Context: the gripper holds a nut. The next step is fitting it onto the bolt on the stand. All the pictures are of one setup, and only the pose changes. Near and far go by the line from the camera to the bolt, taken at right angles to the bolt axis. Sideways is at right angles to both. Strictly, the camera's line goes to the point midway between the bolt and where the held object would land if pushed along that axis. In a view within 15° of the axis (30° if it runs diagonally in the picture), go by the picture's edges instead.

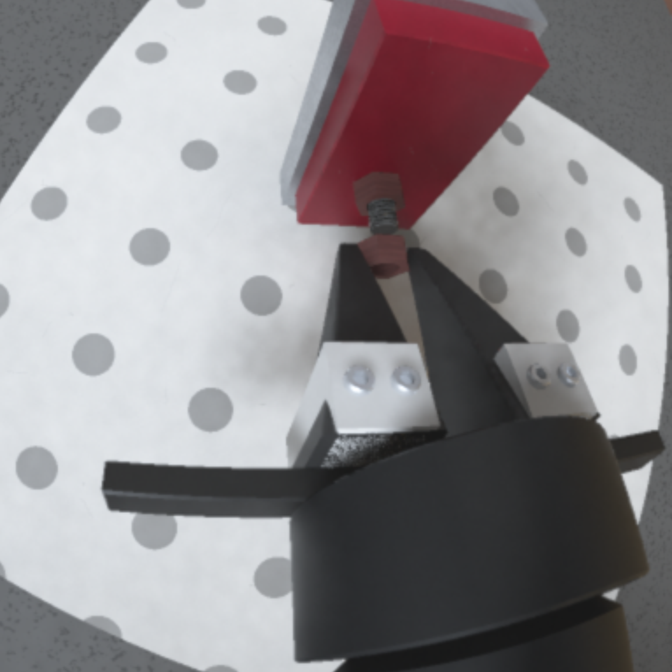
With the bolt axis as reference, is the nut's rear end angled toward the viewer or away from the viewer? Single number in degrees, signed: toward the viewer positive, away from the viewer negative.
+2.3
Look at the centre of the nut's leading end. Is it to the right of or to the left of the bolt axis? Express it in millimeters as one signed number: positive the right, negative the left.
-1
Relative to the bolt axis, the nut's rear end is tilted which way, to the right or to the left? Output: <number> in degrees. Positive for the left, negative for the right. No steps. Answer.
+0.5
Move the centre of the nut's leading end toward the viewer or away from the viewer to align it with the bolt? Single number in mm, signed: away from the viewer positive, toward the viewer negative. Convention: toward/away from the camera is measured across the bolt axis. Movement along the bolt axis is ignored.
+1
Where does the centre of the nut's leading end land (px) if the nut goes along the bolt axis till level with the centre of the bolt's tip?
(379, 229)

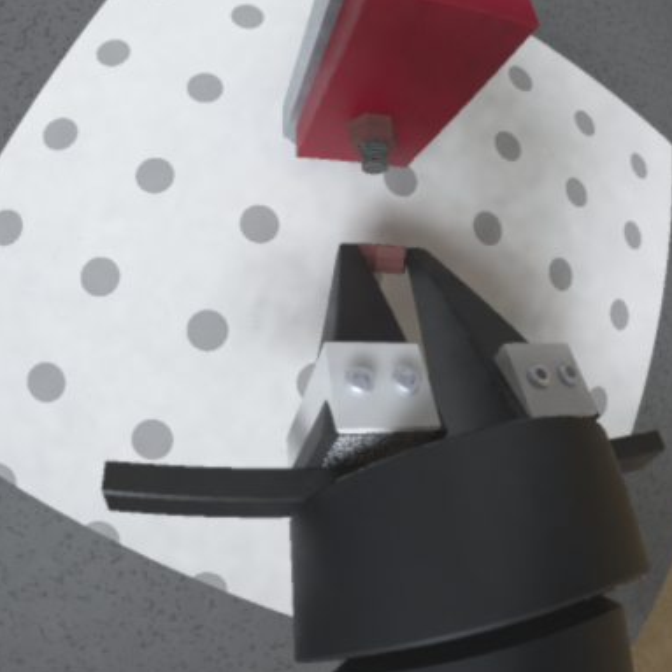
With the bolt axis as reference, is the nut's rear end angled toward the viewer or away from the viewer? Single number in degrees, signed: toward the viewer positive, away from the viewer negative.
-15.3
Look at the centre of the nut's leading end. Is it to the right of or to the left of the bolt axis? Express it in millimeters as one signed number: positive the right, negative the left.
+1
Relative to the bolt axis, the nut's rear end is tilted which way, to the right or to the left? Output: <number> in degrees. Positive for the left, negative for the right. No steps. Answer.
+6.7
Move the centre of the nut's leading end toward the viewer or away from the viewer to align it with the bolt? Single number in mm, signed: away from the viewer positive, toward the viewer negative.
+2
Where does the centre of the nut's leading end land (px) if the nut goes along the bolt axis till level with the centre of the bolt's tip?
(378, 165)

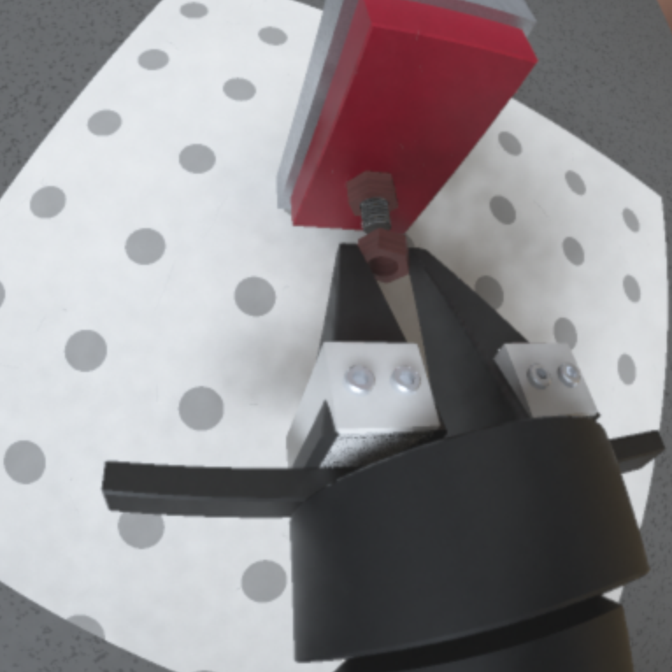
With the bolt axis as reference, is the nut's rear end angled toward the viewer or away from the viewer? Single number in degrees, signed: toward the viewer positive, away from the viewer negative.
+15.1
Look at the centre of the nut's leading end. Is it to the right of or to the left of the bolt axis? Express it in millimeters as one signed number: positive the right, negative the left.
+1
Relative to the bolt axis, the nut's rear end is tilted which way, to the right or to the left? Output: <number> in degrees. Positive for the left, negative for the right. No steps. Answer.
+8.5
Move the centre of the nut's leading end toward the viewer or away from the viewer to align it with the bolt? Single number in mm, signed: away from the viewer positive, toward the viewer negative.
0
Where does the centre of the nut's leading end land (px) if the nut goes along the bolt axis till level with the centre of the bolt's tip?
(382, 228)

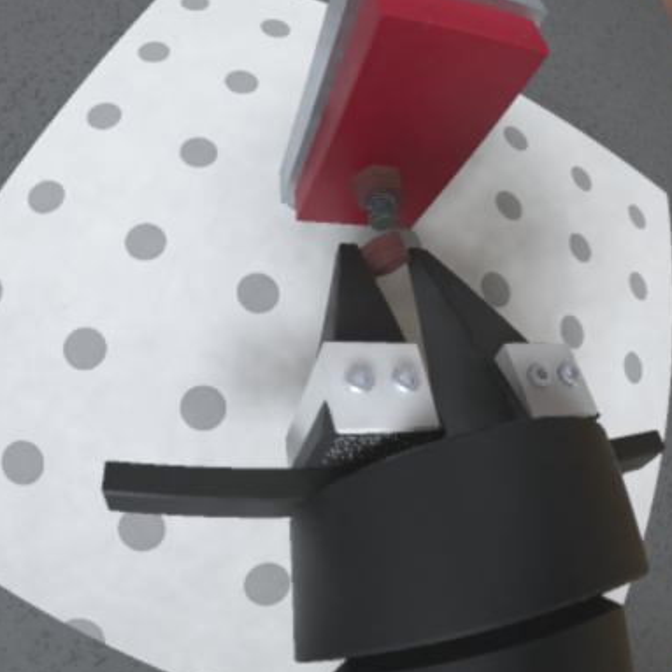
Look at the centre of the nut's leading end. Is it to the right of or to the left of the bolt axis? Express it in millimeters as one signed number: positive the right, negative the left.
-3
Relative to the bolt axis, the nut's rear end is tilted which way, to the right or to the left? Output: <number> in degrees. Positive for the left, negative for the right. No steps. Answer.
-18.4
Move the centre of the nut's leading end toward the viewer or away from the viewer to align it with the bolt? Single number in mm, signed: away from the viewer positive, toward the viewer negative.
-2
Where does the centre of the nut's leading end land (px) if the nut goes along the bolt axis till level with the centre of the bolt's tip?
(375, 229)

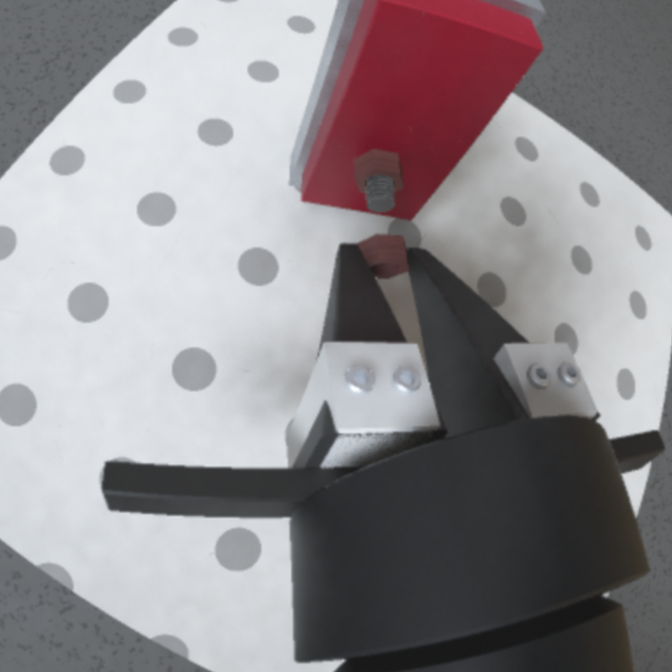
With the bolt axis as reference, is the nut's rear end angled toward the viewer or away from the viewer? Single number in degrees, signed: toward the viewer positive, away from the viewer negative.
-2.2
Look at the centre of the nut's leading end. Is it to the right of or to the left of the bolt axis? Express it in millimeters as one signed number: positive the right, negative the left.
0
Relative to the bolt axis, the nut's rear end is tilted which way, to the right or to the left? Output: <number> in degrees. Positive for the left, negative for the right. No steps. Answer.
-5.4
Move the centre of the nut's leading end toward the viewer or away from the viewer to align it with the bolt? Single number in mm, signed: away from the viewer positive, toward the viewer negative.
0
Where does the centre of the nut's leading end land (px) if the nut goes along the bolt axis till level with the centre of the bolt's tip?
(380, 205)

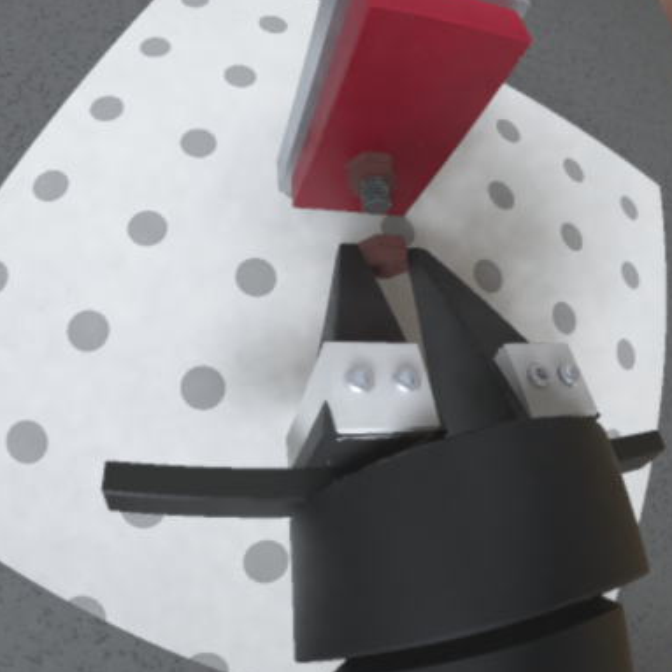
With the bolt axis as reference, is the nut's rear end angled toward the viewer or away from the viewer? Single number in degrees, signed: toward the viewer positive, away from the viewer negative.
0.0
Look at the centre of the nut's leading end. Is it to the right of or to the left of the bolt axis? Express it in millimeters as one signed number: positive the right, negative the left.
0
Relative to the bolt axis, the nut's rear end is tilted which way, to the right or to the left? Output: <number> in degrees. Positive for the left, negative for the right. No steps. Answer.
0.0
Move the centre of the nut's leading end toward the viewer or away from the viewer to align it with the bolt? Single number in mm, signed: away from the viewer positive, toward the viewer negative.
0
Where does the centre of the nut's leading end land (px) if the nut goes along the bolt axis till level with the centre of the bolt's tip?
(376, 208)
